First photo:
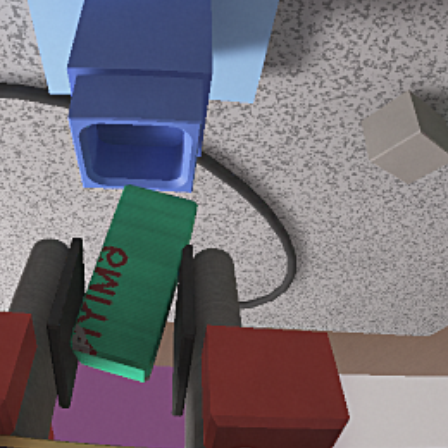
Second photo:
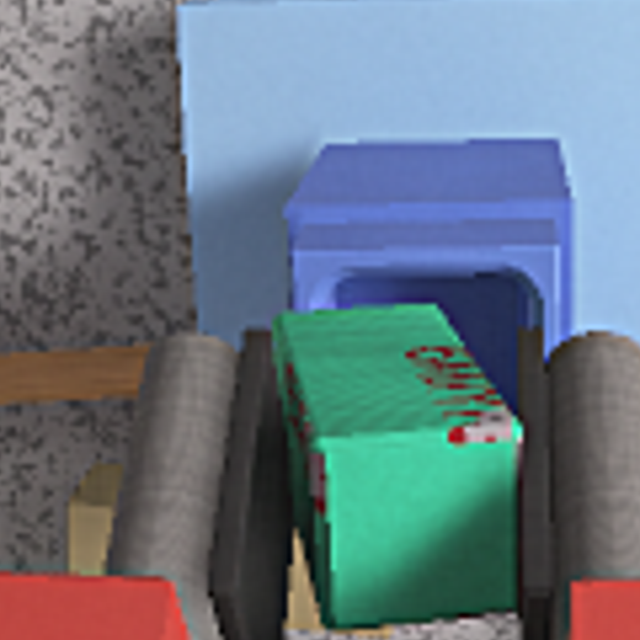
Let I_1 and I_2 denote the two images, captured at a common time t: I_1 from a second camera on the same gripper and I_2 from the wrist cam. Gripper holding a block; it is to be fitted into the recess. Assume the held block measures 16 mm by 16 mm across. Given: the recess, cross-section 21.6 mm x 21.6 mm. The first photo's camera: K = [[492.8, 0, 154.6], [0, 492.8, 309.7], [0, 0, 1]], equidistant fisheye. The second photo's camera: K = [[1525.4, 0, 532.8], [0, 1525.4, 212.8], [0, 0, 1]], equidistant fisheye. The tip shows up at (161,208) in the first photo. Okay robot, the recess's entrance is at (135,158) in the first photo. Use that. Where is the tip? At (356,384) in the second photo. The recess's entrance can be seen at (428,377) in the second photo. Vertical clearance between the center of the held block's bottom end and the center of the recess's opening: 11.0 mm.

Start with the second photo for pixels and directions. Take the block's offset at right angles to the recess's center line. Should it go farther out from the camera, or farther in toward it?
Farther out from the camera, 1.7 mm.
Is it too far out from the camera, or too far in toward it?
Too far in toward the camera, 1.7 mm.
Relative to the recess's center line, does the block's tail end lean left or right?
Right
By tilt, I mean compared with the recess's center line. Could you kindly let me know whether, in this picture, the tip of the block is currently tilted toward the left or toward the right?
The tip is tilted toward the left.
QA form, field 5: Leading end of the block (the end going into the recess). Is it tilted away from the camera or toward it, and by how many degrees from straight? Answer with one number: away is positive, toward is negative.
3°
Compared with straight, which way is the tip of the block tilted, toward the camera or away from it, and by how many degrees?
Away from the camera, 3°
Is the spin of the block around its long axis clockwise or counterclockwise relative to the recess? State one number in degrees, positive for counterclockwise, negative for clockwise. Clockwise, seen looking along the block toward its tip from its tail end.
-1
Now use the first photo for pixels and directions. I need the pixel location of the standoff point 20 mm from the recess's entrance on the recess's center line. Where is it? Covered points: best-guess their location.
(128,236)
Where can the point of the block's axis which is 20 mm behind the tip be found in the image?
(134,289)
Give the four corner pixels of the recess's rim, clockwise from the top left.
(83,127), (186,131), (181,186), (93,182)
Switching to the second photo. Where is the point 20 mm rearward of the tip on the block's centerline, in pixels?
(388,456)
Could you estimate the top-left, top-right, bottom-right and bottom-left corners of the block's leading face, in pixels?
(281,319), (426,310), (429,445), (289,457)
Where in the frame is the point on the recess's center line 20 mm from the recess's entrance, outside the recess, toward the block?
(419,447)
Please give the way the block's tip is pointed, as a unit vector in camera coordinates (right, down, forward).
[-0.24, -0.20, 0.95]
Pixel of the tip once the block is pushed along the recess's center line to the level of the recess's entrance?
(366,349)
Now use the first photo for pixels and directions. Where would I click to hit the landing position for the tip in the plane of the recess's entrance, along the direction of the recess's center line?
(163,167)
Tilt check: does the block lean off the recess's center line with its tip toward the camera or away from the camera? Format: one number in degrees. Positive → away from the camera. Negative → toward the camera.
-1
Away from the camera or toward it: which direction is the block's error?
Away from the camera.
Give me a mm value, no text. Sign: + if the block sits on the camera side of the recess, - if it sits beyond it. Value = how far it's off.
-2.9
